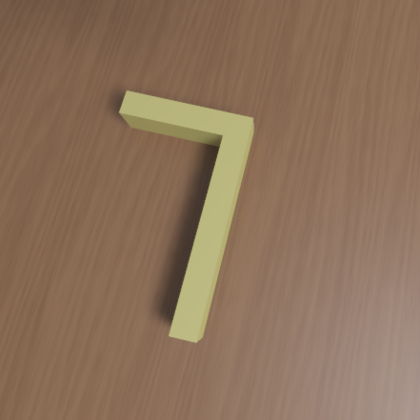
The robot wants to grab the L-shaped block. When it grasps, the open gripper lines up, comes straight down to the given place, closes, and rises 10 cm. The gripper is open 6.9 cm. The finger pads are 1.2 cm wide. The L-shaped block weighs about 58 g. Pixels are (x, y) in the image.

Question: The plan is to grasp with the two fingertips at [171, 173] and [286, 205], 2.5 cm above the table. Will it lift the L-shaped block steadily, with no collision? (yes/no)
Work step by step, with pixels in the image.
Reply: Way in: clear.
Between the pads: nothing. They close 0.4 cm short of it.
Answer: no
